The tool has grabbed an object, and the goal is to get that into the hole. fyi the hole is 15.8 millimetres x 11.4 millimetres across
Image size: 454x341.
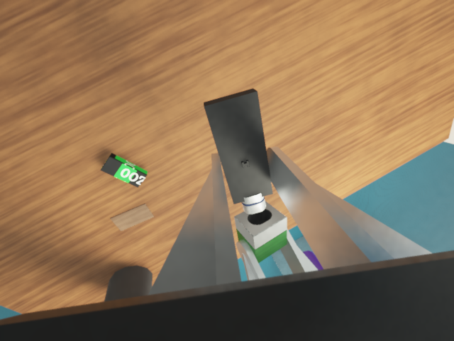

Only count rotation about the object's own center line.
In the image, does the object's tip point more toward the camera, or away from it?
away

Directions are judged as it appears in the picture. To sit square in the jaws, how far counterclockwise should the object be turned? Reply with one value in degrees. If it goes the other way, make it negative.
0
